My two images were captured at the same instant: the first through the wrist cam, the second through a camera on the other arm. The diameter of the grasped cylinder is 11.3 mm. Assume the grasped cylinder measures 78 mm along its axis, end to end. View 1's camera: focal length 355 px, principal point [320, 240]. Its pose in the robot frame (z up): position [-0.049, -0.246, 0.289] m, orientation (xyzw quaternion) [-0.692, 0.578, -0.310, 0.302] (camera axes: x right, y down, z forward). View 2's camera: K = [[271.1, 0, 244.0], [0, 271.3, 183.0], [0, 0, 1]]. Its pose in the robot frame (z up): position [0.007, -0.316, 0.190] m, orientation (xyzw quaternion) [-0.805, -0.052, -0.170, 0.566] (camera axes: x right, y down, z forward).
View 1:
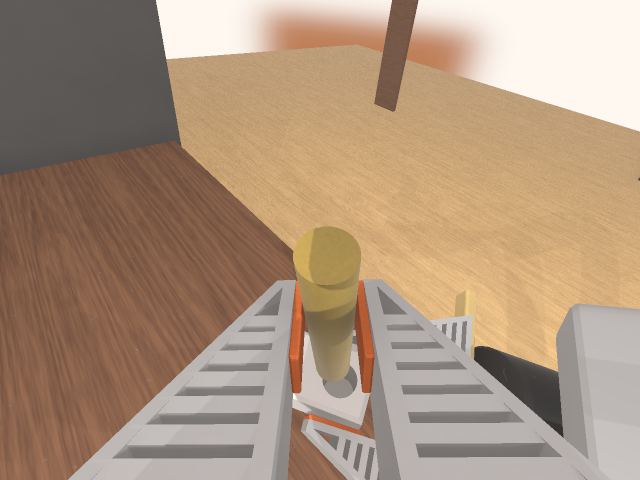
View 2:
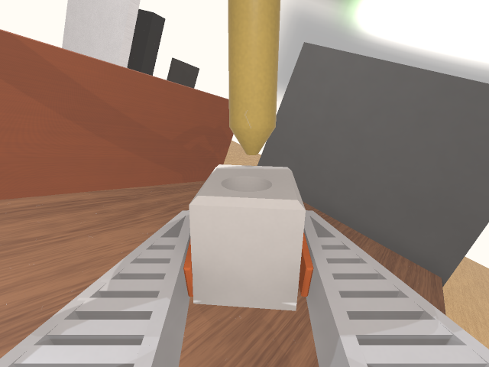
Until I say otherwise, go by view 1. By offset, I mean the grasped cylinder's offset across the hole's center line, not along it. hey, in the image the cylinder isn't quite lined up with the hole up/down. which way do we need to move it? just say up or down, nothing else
down
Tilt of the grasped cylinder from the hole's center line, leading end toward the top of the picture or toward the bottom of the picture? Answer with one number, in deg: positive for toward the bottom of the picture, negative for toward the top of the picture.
-0.5
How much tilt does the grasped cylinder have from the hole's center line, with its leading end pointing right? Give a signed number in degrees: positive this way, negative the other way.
+1.4
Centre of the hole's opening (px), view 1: [339, 379]
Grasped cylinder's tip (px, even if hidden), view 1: [332, 369]
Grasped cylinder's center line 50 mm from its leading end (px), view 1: [330, 316]
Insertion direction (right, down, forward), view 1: [0.02, 0.55, 0.83]
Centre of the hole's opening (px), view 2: [246, 183]
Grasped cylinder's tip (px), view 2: [252, 154]
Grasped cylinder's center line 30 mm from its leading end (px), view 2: [253, 18]
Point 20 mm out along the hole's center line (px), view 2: [248, 98]
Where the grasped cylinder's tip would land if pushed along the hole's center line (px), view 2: [251, 179]
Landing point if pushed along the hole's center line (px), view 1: [332, 373]
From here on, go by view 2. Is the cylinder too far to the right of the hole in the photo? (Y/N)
Y
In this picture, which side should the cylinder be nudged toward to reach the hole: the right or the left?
It should be nudged toward the left.
